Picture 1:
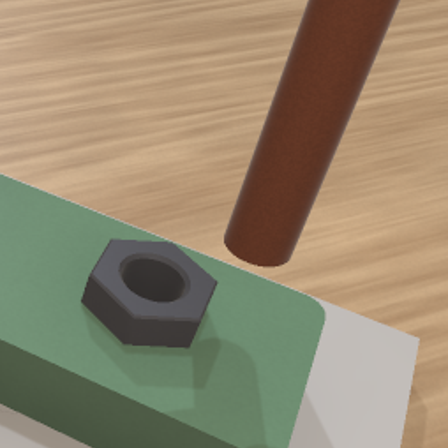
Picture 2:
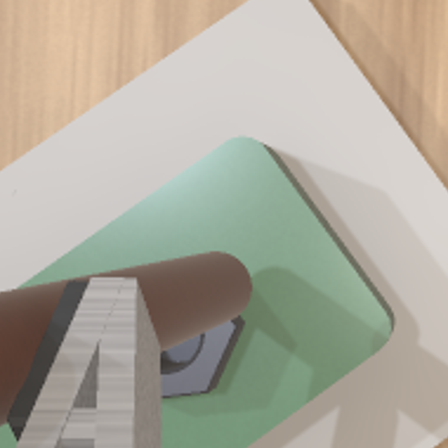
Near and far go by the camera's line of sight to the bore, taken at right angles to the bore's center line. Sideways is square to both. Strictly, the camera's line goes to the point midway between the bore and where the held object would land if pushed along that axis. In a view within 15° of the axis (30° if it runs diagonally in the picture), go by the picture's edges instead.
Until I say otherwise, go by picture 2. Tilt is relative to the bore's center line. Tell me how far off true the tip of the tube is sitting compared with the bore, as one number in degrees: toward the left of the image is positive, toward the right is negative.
-2.4°
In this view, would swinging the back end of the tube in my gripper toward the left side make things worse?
Yes
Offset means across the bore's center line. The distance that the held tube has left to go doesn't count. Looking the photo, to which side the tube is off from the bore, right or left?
Right
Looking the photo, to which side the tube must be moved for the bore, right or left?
Left
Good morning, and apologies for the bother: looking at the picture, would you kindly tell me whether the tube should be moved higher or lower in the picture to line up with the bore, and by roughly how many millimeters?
Lower, by 8 mm
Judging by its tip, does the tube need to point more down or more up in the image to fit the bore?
down
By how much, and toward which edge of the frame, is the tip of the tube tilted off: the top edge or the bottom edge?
1.7° toward the top edge
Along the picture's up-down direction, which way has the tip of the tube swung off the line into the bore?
Upward
